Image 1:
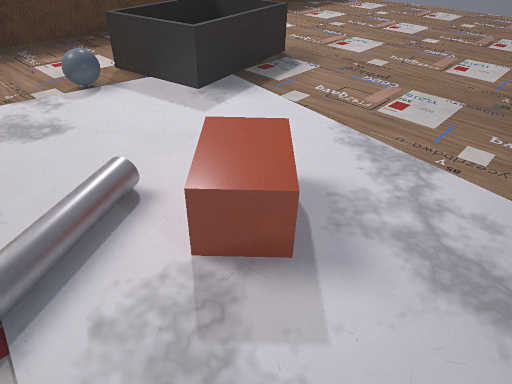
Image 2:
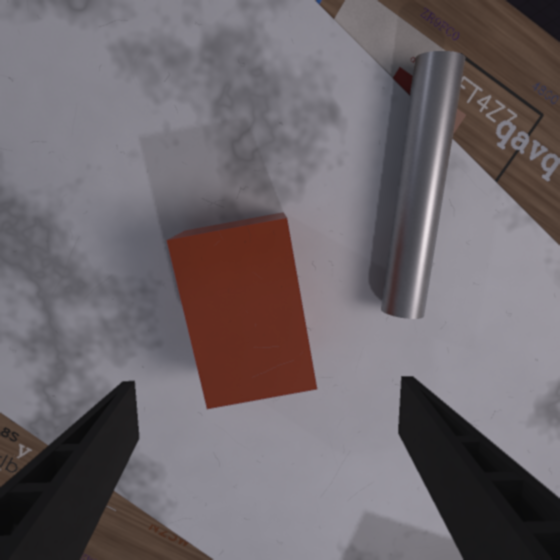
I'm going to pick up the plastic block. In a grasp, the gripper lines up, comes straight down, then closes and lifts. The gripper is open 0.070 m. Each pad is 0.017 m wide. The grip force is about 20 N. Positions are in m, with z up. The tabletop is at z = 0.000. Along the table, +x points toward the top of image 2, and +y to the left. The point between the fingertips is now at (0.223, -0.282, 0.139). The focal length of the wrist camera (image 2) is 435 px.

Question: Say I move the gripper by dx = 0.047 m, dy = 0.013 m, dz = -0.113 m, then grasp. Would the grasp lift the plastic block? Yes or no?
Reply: No

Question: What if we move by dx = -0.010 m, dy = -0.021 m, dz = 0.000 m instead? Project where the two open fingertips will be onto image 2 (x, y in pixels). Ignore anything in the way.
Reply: (217, 441) and (472, 436)

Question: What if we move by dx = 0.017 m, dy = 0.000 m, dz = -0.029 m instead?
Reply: (159, 318) and (376, 315)

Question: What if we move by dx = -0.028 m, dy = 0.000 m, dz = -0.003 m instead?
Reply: (147, 495) and (390, 489)
